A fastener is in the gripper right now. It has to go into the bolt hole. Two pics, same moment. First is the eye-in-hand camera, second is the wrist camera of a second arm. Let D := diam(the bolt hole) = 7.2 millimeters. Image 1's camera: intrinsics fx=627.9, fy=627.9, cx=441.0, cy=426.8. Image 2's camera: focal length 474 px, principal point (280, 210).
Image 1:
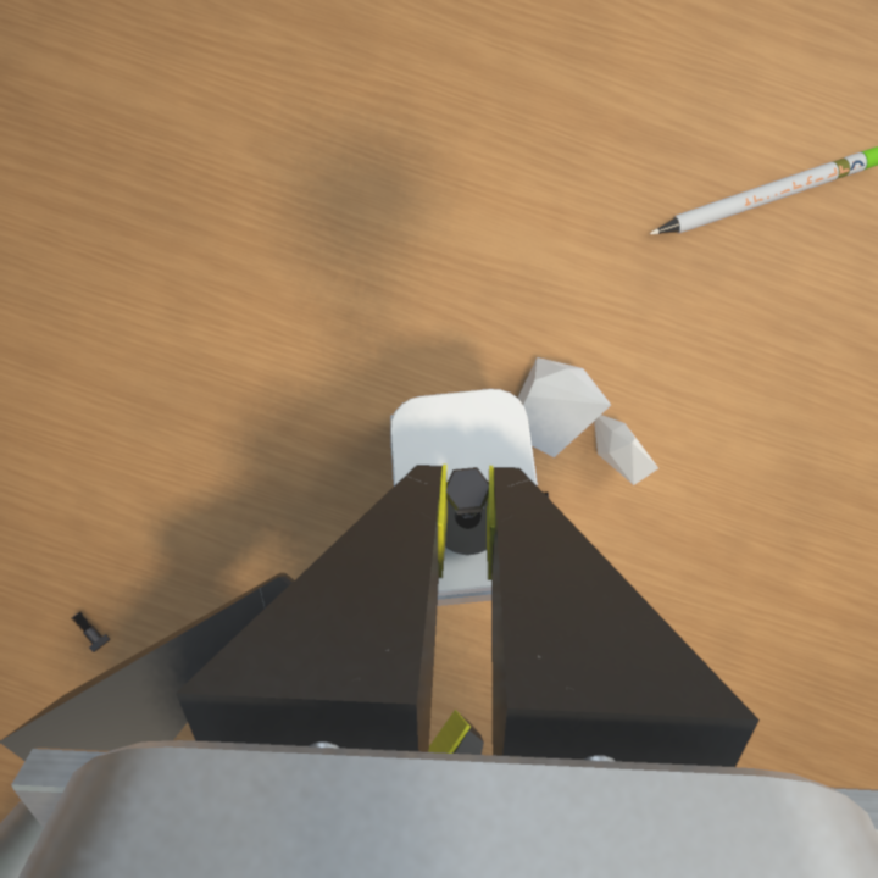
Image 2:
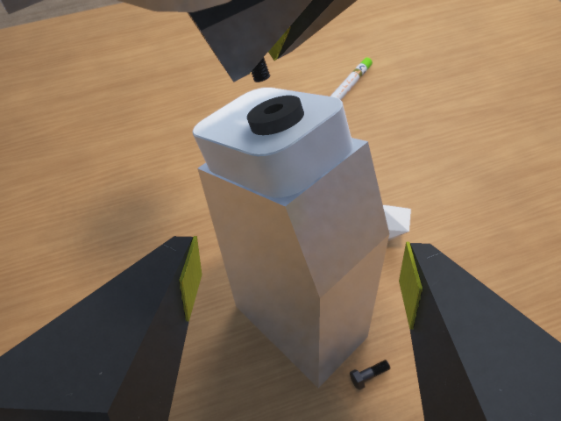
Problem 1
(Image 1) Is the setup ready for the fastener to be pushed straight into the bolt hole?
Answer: Yes. It's lined up and straight, so push it straight in.
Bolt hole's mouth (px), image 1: (467, 515)
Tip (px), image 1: (467, 506)
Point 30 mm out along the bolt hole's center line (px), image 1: (467, 491)
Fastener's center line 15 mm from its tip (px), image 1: (467, 494)
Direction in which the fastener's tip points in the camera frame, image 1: [0.04, 0.31, 0.95]
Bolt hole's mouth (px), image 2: (273, 108)
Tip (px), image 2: (262, 78)
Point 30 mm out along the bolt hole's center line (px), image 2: (243, 22)
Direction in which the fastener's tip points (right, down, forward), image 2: [0.30, 0.78, 0.55]
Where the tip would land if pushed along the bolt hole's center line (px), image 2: (272, 108)
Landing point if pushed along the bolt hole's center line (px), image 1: (467, 514)
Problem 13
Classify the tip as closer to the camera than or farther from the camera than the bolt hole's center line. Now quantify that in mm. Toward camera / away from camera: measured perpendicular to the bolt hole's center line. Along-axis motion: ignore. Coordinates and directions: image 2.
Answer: 0.2 mm farther
